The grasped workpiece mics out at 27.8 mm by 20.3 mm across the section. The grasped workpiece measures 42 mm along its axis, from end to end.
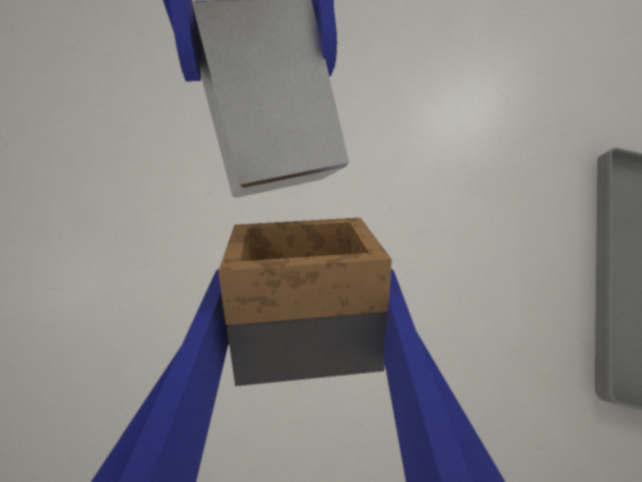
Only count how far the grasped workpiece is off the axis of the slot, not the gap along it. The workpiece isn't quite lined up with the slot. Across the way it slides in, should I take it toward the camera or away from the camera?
toward
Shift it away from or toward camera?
Toward
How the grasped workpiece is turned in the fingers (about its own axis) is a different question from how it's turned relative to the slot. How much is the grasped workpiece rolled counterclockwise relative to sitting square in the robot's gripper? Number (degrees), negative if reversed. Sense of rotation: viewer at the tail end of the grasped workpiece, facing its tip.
7
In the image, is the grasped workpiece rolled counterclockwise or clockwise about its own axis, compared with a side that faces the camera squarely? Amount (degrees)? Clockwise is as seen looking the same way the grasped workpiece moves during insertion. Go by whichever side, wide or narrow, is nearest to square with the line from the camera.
16 deg counterclockwise
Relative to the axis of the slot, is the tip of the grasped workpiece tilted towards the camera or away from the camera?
Towards
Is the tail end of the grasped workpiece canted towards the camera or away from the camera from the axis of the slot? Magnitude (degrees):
18 deg away
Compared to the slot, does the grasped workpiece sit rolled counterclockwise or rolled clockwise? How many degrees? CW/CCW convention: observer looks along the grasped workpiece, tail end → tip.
15 deg counterclockwise
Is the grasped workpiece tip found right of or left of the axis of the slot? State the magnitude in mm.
2.9 mm left
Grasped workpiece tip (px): (287, 183)
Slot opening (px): (302, 239)
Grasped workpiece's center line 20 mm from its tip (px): (269, 108)
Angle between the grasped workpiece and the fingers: 9 deg
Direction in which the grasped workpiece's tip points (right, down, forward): [0.24, 0.97, 0.07]
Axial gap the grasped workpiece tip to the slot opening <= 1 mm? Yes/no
No
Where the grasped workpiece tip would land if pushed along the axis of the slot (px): (290, 225)
